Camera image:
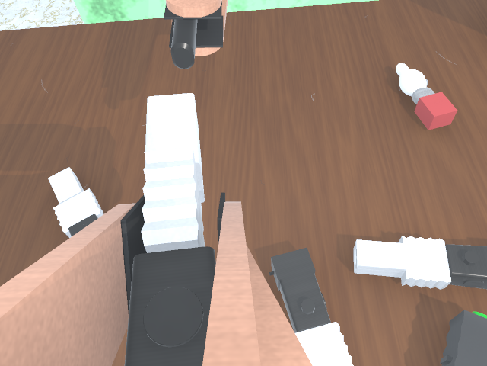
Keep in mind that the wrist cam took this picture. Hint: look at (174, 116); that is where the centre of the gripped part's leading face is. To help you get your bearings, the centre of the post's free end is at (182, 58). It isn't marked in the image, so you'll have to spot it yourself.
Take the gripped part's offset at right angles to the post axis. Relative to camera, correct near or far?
Far
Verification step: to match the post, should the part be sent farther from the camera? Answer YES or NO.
YES
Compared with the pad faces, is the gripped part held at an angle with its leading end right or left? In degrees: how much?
6° left
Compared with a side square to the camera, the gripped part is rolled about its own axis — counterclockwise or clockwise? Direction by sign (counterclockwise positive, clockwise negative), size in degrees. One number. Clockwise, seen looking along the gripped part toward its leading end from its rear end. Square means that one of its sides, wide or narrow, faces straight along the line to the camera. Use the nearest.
7
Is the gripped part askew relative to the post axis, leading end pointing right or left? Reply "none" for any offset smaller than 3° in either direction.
Left
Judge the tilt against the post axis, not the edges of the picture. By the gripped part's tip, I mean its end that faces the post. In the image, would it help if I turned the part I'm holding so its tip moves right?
Yes
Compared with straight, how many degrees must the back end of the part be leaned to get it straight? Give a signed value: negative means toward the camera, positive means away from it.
+5°
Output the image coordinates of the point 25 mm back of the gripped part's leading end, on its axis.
(176, 187)
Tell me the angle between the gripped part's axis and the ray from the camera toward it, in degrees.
41
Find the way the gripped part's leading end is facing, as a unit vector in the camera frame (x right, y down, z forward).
[-0.13, -0.78, 0.62]
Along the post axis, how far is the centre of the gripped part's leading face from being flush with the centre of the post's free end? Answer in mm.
29.2 mm
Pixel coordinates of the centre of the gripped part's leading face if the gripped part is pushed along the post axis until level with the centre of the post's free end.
(181, 48)
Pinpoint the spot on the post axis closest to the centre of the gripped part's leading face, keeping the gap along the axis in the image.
(175, 125)
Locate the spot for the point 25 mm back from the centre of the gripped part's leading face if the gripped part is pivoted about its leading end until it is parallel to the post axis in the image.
(166, 193)
